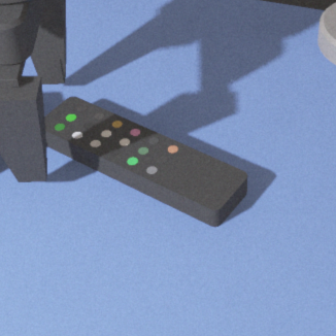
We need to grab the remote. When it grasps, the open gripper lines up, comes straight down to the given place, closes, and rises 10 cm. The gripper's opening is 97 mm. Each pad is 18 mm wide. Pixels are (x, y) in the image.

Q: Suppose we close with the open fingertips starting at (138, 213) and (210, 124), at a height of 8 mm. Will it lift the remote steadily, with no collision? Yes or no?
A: Yes
